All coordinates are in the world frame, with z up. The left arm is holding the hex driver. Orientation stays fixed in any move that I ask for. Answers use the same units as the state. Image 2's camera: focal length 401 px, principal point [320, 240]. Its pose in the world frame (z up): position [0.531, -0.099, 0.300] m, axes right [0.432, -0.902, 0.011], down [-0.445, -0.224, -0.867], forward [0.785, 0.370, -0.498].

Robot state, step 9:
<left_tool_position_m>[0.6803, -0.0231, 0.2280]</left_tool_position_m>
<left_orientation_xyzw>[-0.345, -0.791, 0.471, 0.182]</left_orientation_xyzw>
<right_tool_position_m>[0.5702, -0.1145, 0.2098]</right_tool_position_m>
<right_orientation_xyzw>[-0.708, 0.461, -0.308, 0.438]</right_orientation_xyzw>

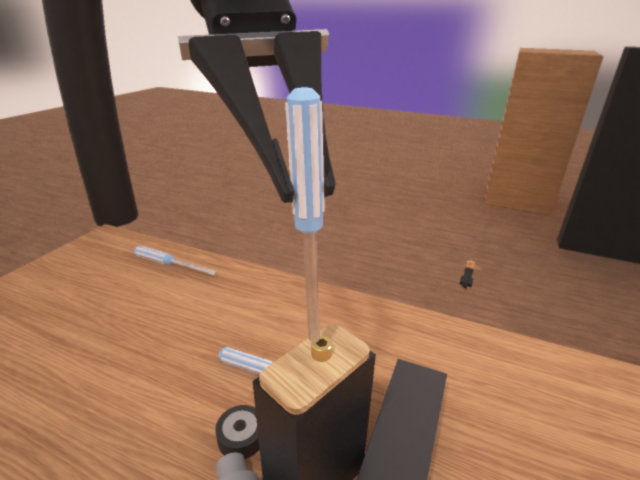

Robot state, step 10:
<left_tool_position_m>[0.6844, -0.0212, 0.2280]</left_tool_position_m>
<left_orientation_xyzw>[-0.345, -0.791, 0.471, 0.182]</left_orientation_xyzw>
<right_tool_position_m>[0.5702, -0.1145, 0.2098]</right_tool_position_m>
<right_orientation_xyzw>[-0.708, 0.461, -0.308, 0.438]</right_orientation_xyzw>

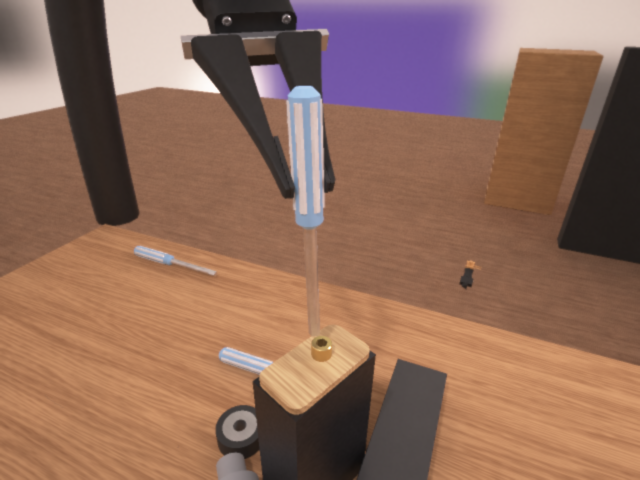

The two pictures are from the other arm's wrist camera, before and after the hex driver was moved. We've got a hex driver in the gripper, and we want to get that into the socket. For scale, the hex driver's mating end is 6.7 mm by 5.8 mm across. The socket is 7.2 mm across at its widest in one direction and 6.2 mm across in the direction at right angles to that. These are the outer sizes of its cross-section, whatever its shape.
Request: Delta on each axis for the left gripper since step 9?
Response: [0.0041, 0.0019, 0.0000]
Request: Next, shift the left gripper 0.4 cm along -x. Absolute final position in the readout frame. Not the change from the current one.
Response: [0.6804, -0.0212, 0.2280]
